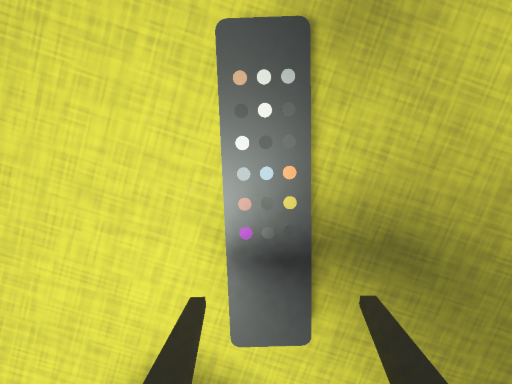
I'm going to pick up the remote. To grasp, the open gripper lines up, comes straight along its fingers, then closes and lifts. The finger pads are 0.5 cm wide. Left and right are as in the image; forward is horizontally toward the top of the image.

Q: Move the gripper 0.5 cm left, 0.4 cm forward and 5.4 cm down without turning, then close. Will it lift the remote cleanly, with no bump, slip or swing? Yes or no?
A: Yes

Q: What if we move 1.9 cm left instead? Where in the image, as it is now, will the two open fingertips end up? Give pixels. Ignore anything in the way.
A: (159, 300) and (313, 299)
